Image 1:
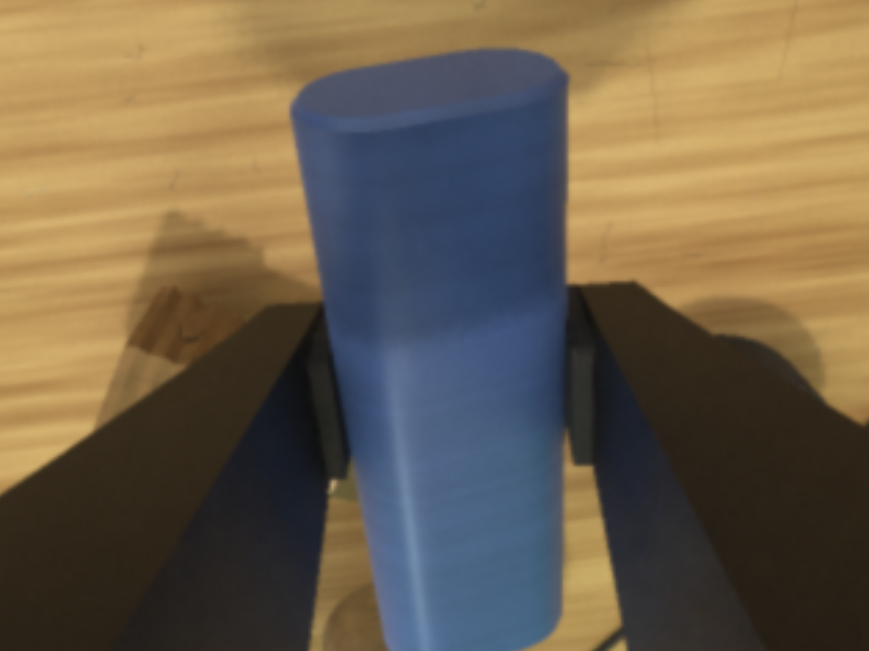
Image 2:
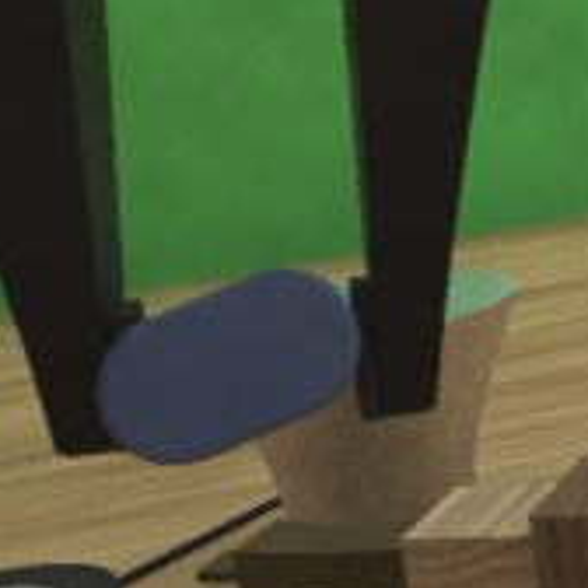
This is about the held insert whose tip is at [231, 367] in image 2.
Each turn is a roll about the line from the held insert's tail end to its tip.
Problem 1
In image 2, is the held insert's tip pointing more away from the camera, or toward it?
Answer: Toward

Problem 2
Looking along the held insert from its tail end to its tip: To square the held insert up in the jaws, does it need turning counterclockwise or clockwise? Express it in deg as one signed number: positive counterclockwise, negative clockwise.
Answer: +17
